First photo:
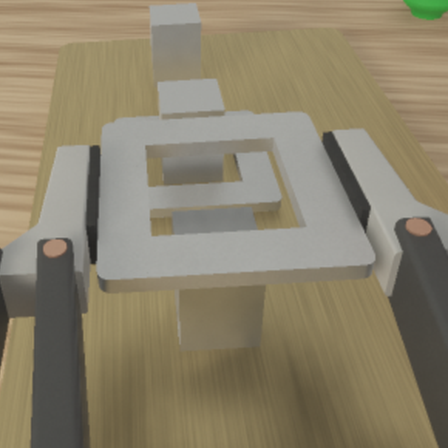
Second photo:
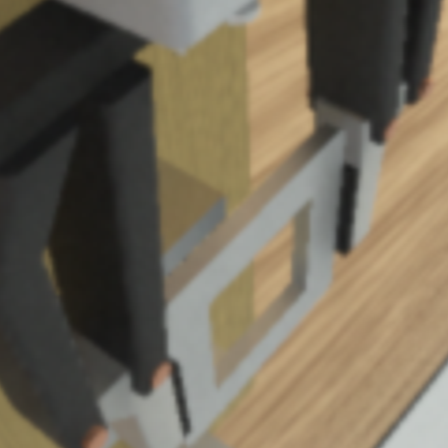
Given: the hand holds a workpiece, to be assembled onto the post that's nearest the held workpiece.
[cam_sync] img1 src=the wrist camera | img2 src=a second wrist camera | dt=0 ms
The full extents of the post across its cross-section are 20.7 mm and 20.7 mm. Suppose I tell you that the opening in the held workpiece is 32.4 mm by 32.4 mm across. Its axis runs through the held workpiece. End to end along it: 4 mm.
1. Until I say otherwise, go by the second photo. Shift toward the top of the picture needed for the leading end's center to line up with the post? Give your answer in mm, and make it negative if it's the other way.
0.0
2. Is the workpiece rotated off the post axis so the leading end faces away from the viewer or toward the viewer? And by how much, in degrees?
0 deg
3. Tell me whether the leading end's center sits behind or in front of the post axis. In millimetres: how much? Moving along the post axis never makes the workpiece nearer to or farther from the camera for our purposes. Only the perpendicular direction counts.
0.0 mm
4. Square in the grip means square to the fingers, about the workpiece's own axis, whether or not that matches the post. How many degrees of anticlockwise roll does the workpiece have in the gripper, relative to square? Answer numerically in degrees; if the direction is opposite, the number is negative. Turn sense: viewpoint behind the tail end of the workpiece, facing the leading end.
0
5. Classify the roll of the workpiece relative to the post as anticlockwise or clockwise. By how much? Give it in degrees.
0 deg
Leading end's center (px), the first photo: [218, 196]
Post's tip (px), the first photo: [216, 237]
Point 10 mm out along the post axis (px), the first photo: [217, 206]
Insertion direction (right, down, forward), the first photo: [0.05, 0.83, 0.55]
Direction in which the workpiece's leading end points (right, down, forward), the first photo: [0.05, 0.83, 0.55]
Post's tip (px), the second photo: [197, 256]
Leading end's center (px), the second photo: [246, 287]
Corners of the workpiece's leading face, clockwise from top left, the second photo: [140, 301], [328, 116], [316, 277], [172, 439]
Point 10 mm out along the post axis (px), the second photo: [234, 279]
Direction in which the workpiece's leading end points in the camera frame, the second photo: [-0.77, -0.50, 0.39]
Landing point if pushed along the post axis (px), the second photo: [197, 256]
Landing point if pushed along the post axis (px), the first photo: [216, 237]
